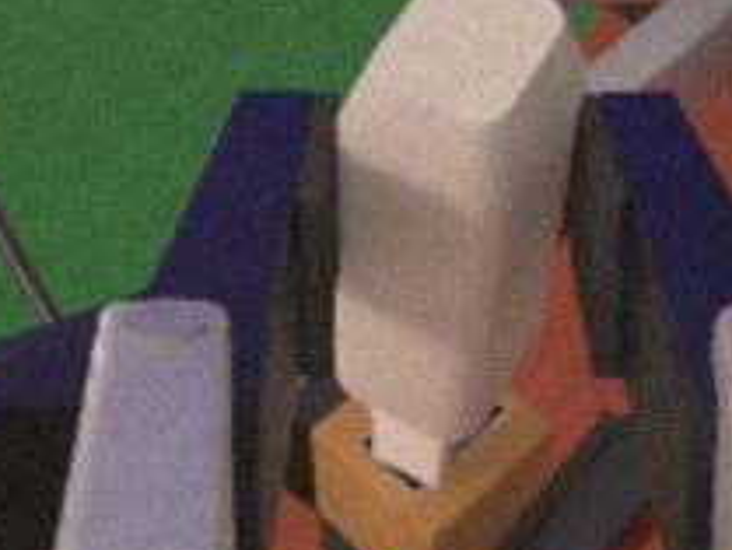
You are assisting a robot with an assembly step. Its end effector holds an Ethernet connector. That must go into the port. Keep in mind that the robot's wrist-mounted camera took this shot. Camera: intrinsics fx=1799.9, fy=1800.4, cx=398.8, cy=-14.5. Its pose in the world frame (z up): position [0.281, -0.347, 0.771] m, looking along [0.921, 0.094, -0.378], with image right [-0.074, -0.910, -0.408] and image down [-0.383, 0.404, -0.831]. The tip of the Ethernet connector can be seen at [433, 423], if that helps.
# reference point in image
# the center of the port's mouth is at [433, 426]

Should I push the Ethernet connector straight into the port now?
Not yet. Swing the Ethernet connector's back end 2 degrees left and 2 degrees away from the camera, pivoting on its tip. Turn it 16 degrees clockwise, as seen from its back end. Then push it straight in.
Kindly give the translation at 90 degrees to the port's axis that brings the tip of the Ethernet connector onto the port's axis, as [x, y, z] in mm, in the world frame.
[-0.1, 0.0, 0.0]
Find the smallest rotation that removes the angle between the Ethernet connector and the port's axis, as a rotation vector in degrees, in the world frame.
[-2, 3, 0]
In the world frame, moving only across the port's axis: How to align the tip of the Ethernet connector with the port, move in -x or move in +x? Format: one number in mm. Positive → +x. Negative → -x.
-0.1
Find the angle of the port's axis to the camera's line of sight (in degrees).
30 degrees
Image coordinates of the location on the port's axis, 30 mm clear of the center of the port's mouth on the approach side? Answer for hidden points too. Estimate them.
[436, 237]
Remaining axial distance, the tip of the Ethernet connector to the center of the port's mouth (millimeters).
0.4 mm
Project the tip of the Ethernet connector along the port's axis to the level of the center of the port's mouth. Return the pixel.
[433, 425]
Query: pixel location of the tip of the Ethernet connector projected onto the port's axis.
[433, 423]
